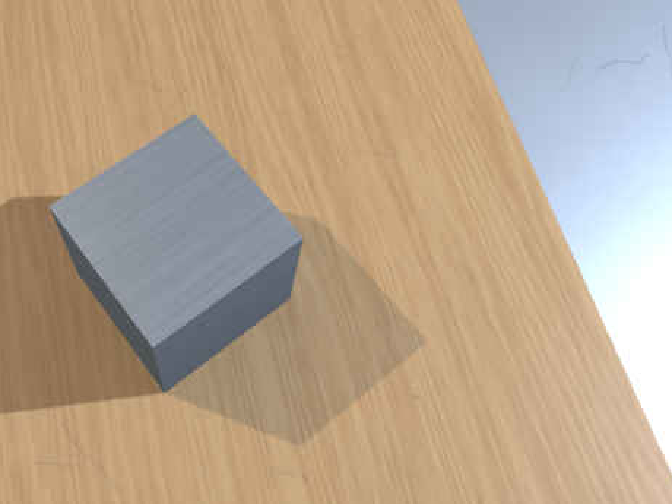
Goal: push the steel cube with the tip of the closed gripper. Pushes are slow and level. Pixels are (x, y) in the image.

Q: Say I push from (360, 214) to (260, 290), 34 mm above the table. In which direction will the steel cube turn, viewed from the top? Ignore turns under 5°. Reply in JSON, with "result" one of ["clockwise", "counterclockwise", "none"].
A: {"result": "clockwise"}
